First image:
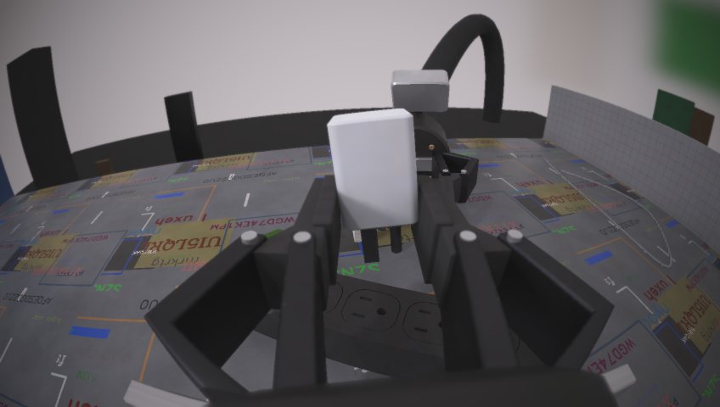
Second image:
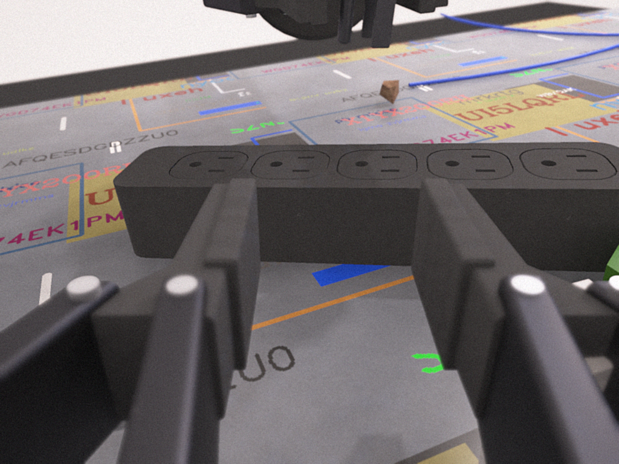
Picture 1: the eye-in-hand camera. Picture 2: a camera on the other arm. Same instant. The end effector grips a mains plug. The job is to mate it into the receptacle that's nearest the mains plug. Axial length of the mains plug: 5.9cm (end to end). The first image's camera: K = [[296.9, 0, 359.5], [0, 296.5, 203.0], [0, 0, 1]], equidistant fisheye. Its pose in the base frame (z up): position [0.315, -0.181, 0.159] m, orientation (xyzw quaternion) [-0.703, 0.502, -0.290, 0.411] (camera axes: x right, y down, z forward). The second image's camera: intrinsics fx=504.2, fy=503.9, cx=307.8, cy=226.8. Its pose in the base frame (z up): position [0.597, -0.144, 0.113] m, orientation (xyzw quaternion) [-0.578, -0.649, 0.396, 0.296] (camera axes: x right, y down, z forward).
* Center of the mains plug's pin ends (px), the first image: [383, 252]
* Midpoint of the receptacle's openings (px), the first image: [371, 309]
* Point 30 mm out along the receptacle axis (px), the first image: [372, 268]
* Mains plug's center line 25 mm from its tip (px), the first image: [378, 200]
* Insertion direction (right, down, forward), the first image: [0.00, 0.87, 0.49]
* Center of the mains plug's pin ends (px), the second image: [360, 42]
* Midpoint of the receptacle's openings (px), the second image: [376, 163]
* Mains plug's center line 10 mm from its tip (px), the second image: [363, 11]
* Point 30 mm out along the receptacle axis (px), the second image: [376, 85]
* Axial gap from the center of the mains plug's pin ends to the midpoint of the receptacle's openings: 44 mm
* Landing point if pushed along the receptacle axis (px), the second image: [362, 160]
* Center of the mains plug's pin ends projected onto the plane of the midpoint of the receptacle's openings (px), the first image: [379, 315]

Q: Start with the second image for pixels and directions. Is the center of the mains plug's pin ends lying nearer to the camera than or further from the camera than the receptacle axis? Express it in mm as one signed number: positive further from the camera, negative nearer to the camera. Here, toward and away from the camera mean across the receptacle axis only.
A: 4

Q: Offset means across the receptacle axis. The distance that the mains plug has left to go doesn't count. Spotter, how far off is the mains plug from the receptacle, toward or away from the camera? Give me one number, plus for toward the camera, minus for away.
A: -4 mm

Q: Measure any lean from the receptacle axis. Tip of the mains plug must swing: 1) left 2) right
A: 2

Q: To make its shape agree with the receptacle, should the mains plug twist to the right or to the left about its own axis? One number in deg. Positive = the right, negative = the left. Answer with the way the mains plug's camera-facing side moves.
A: -19

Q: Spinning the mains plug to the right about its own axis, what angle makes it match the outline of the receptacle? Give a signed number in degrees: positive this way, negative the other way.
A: -19

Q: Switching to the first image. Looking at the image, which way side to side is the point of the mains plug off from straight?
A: Right

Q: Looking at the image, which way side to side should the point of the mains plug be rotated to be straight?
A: Left

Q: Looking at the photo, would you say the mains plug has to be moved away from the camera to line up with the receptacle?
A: Yes
